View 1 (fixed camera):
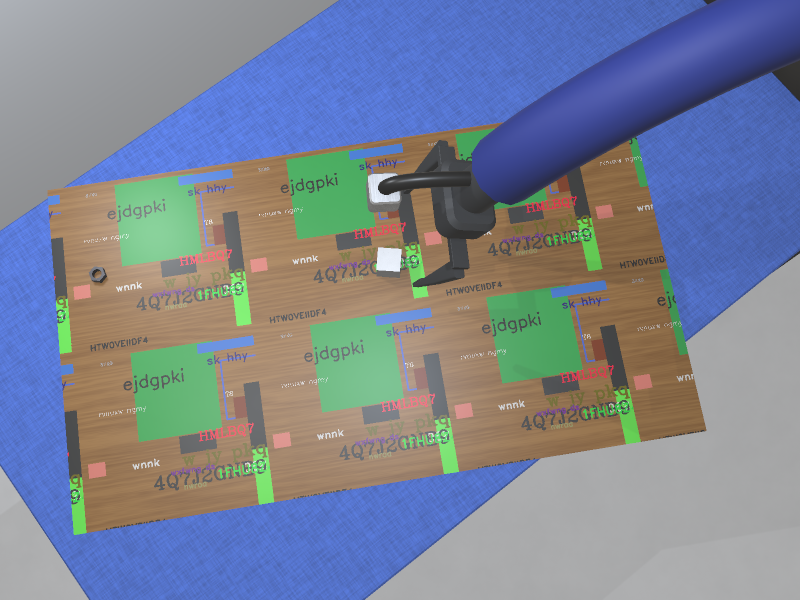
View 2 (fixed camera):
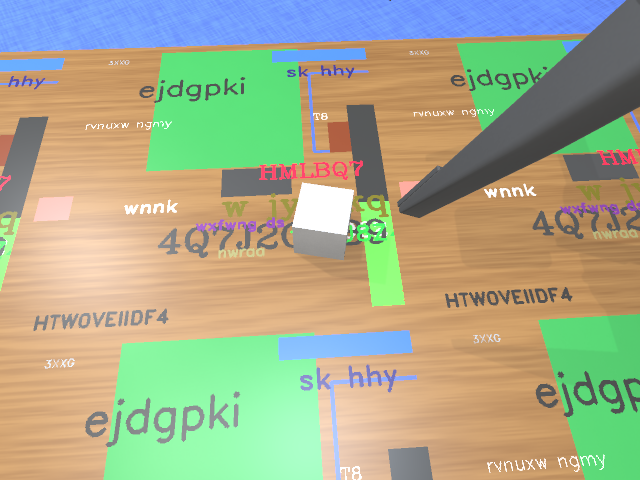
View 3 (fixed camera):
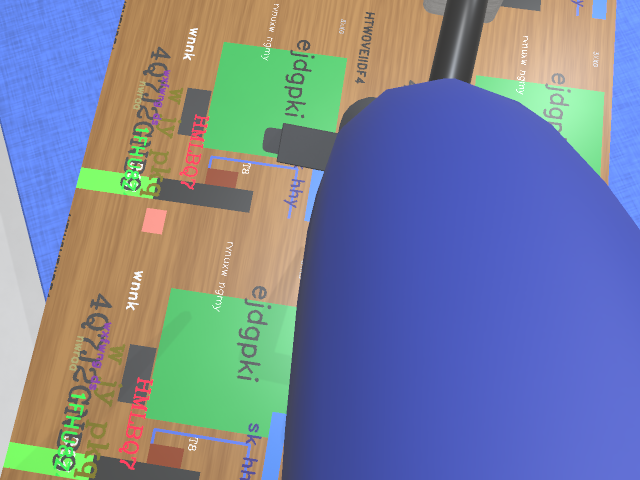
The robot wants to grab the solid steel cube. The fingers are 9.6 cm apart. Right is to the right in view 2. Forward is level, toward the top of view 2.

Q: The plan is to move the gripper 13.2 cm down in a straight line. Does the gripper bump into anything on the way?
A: Yes.
